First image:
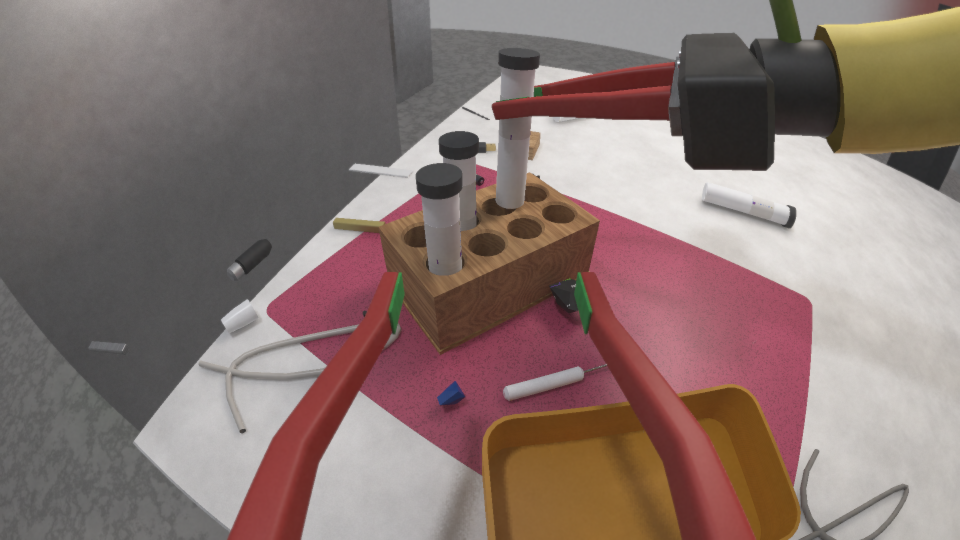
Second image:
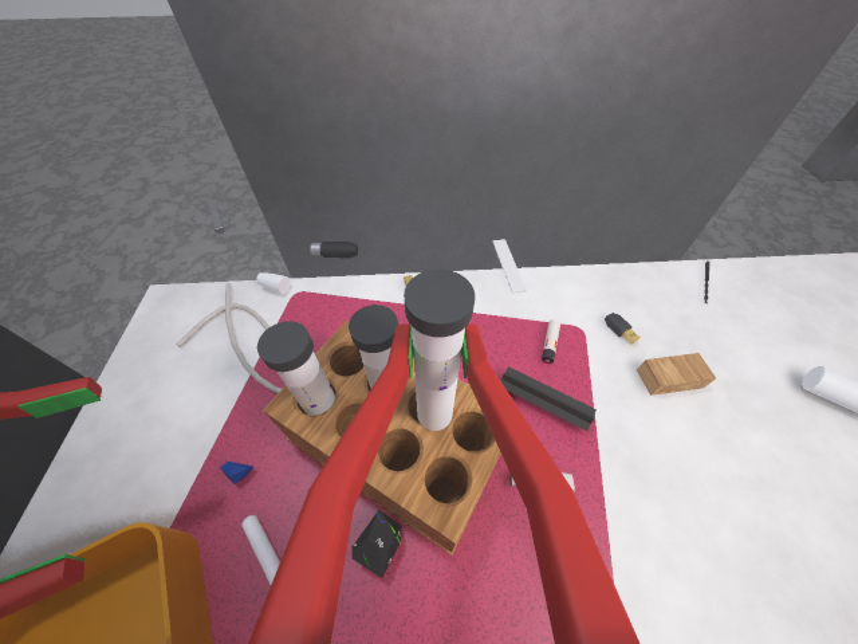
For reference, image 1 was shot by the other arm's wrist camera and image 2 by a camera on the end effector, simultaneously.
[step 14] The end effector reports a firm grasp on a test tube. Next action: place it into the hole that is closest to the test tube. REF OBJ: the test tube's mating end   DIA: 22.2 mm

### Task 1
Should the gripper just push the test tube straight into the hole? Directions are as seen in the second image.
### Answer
Not yet. Shift the test tube 4.7 mm to the left and 7.9 mm further from the camera. Then slide it straight in.

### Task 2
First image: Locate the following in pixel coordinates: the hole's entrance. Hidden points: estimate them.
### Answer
(498, 204)

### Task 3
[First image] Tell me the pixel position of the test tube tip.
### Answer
(509, 201)

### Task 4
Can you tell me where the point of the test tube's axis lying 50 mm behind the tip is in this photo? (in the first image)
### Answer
(513, 144)

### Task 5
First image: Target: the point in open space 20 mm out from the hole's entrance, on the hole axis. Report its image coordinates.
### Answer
(498, 182)

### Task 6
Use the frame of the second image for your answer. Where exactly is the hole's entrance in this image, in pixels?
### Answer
(427, 404)

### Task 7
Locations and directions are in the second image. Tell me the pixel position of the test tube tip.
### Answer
(434, 414)

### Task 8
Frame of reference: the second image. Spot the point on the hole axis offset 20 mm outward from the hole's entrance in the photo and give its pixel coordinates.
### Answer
(427, 390)

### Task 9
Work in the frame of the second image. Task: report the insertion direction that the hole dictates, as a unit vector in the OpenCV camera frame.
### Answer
[0.01, 0.60, 0.80]

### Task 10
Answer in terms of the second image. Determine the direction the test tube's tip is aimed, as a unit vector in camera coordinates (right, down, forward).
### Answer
[0.00, 0.59, 0.81]

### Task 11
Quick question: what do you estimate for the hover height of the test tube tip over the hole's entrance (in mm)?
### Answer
2.2 mm

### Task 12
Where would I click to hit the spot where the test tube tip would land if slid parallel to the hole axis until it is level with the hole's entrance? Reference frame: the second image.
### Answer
(434, 415)

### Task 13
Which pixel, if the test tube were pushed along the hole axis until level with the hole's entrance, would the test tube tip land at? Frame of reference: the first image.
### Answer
(509, 204)
